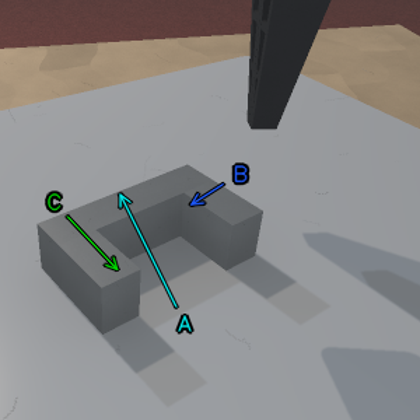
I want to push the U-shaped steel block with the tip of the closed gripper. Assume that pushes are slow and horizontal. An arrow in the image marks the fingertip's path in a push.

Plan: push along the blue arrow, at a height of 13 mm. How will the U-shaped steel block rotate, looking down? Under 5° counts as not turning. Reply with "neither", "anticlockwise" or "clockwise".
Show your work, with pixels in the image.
The push goes from [223, 184] to [191, 204].
In the image, it goes mostly left.
The center of mass is at [142, 234].
The push's line passes through the center of mass.
Pushing left, through the center of mass, slides it with almost no turn.
Answer: neither
